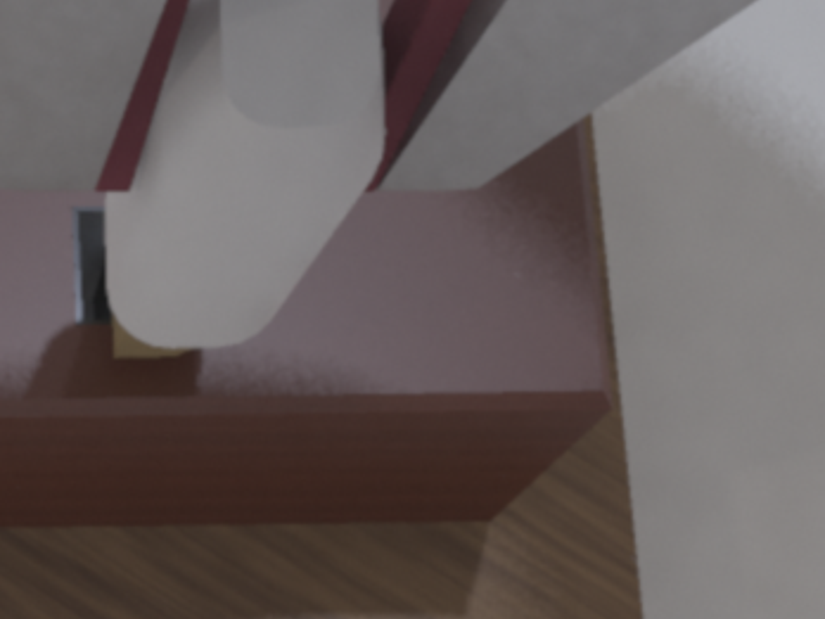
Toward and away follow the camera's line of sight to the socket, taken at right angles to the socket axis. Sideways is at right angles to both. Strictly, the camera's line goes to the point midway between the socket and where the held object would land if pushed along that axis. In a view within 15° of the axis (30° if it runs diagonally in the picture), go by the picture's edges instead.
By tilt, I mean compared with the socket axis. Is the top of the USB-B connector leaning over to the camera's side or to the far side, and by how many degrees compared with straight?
To the camera's side, 8.3 degrees.

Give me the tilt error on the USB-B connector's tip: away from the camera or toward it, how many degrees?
Away from the camera, 8.3°

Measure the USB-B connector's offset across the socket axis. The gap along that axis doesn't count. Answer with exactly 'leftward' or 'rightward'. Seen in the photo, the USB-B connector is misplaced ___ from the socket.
rightward

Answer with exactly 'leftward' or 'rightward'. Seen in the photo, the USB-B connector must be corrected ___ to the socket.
leftward

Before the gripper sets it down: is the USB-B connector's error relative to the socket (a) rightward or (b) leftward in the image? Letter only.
a

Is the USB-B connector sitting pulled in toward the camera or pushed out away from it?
Pulled in toward the camera, 3 mm.

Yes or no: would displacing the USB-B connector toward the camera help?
No

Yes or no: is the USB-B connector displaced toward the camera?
Yes
